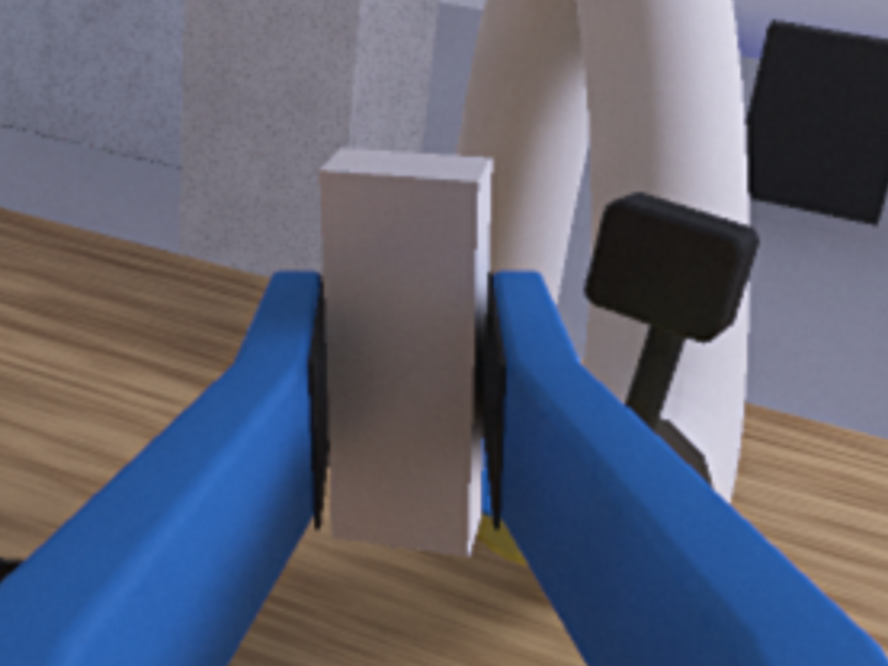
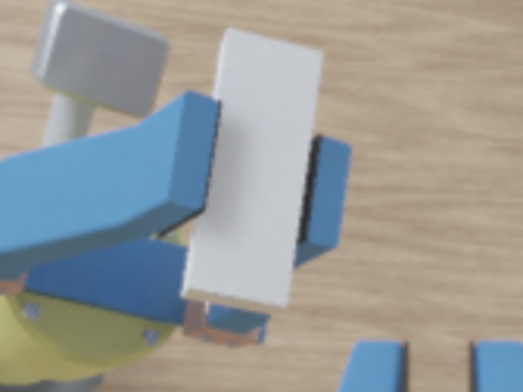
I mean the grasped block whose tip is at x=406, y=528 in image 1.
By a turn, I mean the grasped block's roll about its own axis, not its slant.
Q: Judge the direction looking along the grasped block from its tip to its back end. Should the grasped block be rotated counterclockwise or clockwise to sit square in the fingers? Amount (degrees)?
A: 13° clockwise
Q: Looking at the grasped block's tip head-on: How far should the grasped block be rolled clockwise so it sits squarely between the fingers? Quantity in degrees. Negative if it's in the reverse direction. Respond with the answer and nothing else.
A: +13
